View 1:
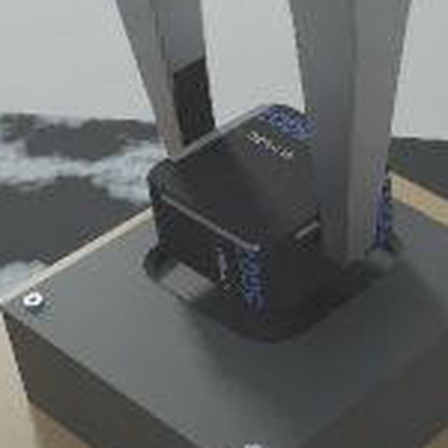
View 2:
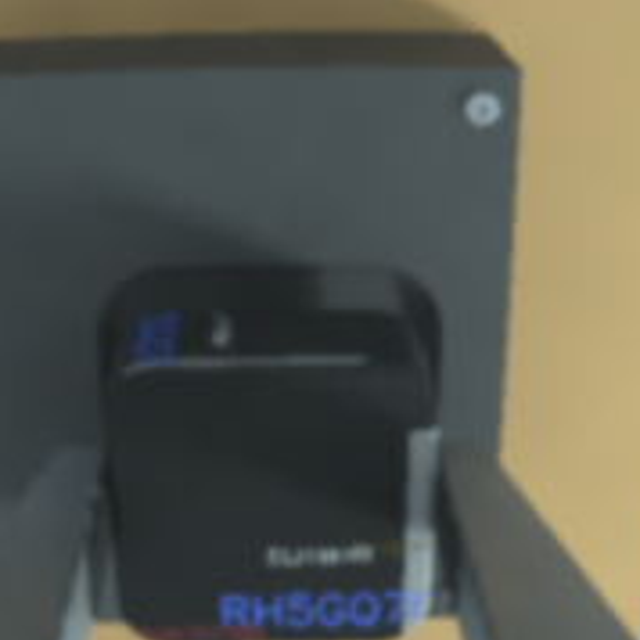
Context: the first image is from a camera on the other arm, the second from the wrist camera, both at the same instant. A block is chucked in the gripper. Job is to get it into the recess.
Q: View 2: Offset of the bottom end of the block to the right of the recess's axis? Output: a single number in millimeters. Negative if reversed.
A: 0
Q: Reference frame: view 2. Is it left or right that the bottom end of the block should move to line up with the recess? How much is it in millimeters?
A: 0 mm
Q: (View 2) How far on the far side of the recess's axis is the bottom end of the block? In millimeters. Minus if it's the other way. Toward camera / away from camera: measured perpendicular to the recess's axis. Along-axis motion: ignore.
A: 1
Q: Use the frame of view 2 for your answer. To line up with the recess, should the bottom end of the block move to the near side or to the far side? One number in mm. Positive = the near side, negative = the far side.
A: 1
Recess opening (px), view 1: (275, 255)
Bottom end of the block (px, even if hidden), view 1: (277, 237)
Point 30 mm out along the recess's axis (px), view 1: (262, 152)
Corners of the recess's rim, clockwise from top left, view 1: (136, 262), (278, 176), (411, 248), (271, 348)
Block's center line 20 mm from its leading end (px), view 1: (268, 168)
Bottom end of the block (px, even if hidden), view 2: (271, 446)
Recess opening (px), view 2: (271, 423)
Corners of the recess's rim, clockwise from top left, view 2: (107, 280), (430, 276), (419, 553), (126, 557)
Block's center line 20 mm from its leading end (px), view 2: (272, 515)
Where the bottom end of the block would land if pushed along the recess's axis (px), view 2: (270, 431)
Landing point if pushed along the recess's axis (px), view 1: (279, 253)
